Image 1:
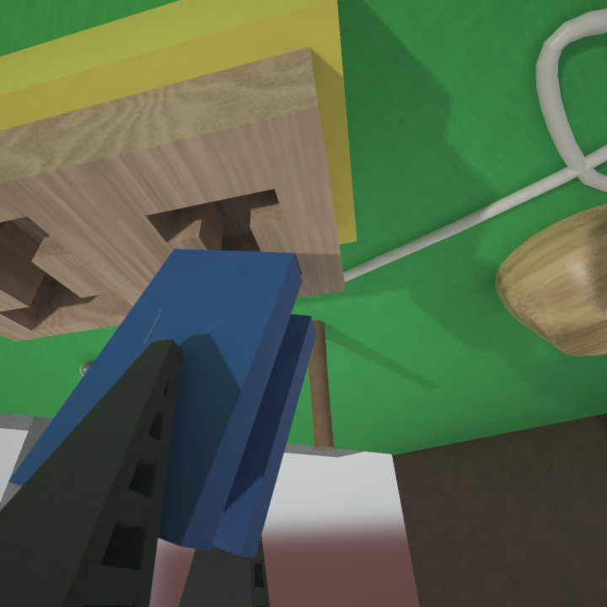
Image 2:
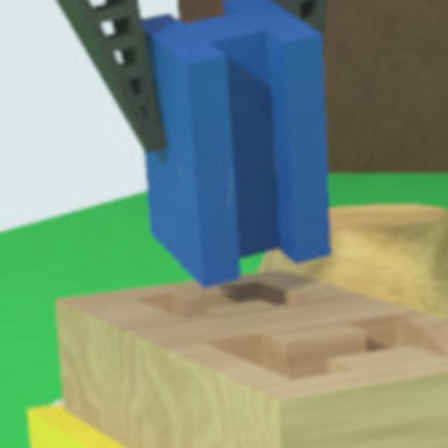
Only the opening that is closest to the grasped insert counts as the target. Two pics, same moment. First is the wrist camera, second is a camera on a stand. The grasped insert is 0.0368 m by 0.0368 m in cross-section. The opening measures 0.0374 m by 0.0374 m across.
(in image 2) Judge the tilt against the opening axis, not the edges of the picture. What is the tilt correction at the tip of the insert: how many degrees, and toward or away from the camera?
17.8° toward the camera
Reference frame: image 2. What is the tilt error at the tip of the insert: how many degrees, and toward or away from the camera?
17.8° away from the camera
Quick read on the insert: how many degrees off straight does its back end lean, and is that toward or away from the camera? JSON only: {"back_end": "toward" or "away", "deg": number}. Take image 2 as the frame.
{"back_end": "toward", "deg": 17.8}
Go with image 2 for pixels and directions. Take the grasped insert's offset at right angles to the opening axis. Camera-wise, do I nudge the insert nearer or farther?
nearer
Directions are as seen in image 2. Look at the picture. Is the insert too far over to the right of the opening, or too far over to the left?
right
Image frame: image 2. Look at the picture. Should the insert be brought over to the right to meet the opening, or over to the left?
left
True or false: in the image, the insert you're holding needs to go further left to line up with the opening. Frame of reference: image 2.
True
